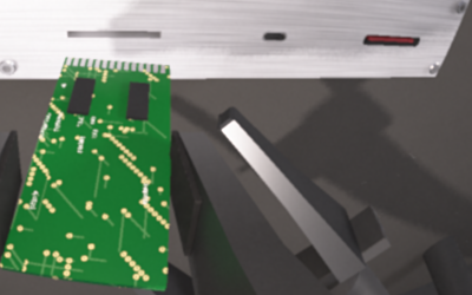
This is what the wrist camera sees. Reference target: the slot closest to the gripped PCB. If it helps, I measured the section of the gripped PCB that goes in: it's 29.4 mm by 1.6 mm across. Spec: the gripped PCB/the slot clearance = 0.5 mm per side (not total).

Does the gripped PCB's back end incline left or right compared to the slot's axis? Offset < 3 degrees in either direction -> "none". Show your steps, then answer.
Tip at (117, 62)
50 mm back along its center line: (92, 217)
If it were straight, that would be at (128, 217)
The difference has a component of 36.1 px left
At about 5.24 px/mm, that's 36.1 / 5.24 = 6.9 mm
Its back end leans asin(6.9 / 50) = 8° that way, so its tip points right
Answer: left
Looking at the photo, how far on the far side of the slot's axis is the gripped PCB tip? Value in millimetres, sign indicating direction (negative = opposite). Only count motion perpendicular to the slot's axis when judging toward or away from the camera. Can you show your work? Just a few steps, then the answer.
Tip at (117, 62), slot at (114, 34)
Gap along the axis ≈ 19.3 mm
Pushed straight in, it lands at (114, 27)
Its miss has a component of 7.0 px to the near side
Scale that way ≈ 2.66 px/mm
Offset = 7.0 / 2.66 = 2.6 mm
Answer: -2.6
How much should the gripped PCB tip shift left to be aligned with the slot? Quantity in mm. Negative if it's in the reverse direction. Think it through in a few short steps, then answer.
Tip at (117, 62), slot at (114, 34)
Gap along the axis ≈ 19.3 mm
Pushed straight in, it lands at (114, 27)
Its miss has a component of 0.9 px right
Scale that way ≈ 3.13 px/mm
Offset = 0.9 / 3.13 = 0.3 mm
Answer: +0.3
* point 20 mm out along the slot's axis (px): (117, 71)
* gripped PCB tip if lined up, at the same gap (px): (116, 70)
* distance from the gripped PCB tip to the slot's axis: 2.6 mm
